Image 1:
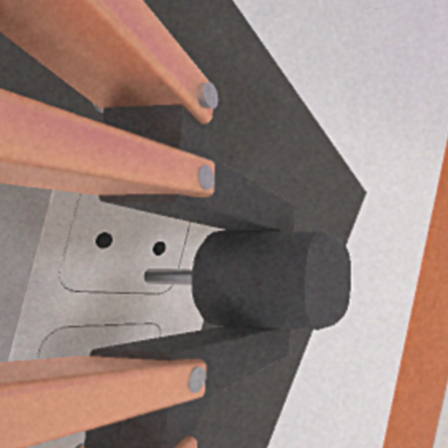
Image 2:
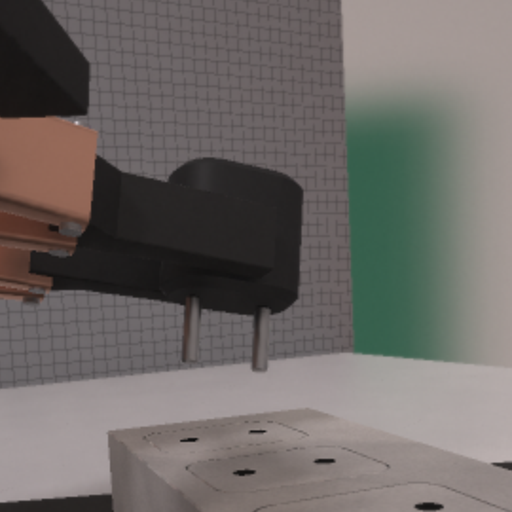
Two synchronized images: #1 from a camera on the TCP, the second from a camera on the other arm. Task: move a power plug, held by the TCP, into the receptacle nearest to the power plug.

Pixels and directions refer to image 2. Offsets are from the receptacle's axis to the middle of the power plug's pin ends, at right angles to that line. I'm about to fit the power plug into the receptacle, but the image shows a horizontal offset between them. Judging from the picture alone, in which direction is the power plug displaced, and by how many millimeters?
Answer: Right, 1.2 mm.
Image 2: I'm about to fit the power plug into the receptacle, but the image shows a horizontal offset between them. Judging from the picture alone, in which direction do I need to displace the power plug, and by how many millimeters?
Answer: Left, 1.2 mm.
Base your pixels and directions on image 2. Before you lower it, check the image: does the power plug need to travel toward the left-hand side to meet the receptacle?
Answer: Yes
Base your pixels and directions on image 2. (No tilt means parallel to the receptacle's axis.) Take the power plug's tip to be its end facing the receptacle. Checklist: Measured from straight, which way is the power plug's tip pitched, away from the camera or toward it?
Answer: The tip is pitched 16.1° toward the camera.
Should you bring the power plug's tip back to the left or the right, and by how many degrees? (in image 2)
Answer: The right, 6.6°
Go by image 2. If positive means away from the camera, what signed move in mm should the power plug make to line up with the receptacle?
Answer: +5.5 mm
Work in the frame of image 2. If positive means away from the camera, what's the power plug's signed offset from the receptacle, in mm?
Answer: -5.5 mm
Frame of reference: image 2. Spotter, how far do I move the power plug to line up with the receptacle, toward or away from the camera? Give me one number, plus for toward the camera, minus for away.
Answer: -5.5 mm
